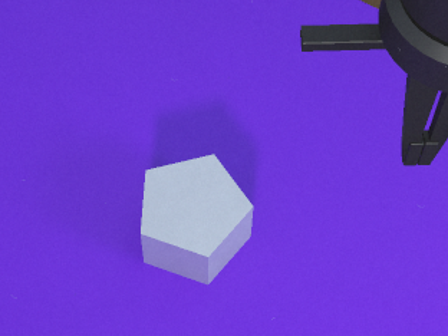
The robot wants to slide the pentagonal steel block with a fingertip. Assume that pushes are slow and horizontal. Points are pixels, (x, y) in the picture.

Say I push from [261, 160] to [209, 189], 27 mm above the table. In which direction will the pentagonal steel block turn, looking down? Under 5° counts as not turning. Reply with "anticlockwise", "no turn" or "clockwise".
anticlockwise
